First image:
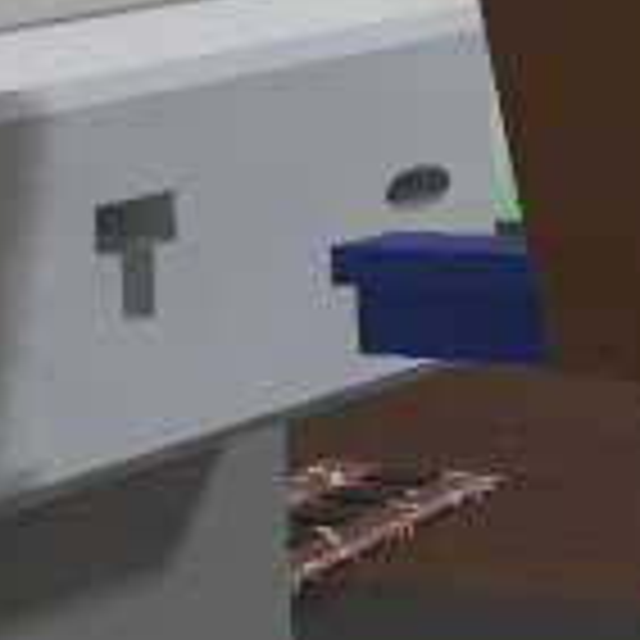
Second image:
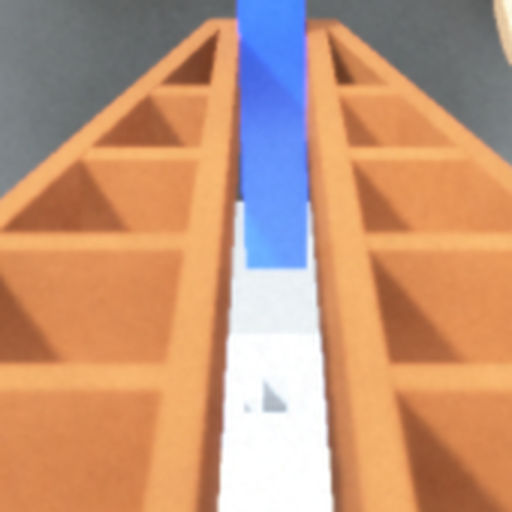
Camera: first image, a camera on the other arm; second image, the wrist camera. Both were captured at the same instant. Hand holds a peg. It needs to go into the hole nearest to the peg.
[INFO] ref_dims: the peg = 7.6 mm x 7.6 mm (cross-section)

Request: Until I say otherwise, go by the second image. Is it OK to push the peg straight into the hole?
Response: No. Swing the peg's rear end 3 degrees away from the camera, pivoting on its tip. Shift the peg 0.7 mm toward the camera. Then guide it straight in.

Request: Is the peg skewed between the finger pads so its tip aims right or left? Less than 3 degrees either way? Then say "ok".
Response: ok
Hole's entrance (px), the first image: (137, 260)
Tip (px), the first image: (366, 295)
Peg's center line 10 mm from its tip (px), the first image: (492, 301)
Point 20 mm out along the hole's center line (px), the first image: (372, 285)
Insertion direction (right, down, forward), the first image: [-0.85, -0.07, 0.52]
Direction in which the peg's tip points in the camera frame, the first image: [-0.86, -0.02, 0.51]
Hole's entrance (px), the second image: (275, 393)
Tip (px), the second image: (276, 253)
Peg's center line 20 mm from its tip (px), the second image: (273, 106)
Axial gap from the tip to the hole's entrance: 19.6 mm
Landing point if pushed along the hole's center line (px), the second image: (275, 390)
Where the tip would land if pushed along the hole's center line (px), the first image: (137, 269)
